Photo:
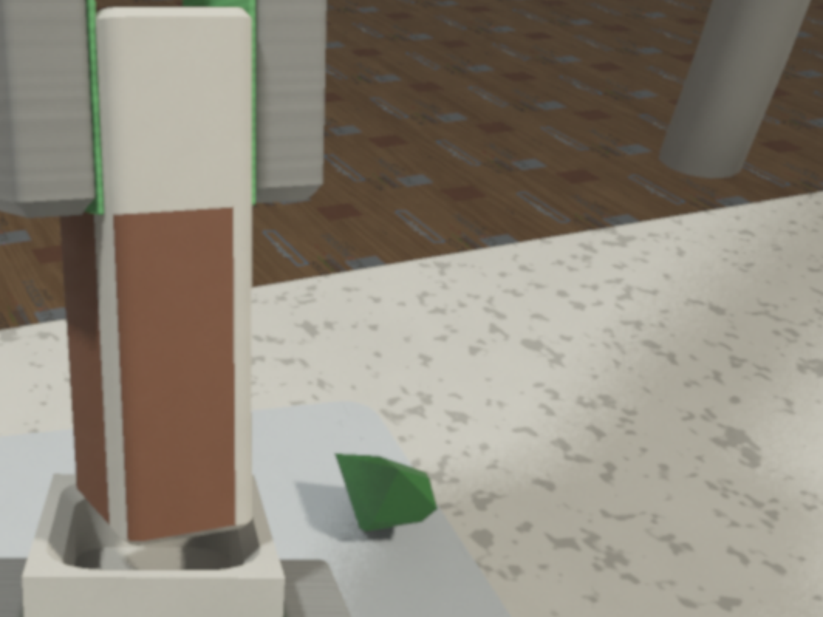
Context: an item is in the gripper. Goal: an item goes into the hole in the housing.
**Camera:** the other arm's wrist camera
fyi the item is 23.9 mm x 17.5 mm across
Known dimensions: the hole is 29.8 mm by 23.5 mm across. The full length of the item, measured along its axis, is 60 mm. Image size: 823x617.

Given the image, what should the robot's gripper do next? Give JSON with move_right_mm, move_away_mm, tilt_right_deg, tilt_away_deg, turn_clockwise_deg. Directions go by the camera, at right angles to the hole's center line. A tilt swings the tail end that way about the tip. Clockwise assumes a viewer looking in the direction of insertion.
{"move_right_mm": -0.9, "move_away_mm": 3.2, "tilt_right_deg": 2, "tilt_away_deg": 0, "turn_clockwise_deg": 20}
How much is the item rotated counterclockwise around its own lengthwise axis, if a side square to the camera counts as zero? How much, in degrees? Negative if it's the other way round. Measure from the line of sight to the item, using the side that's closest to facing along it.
20
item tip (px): [159, 507]
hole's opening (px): [153, 518]
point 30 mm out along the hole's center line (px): [154, 300]
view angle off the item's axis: 69°
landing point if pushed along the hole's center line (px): [159, 527]
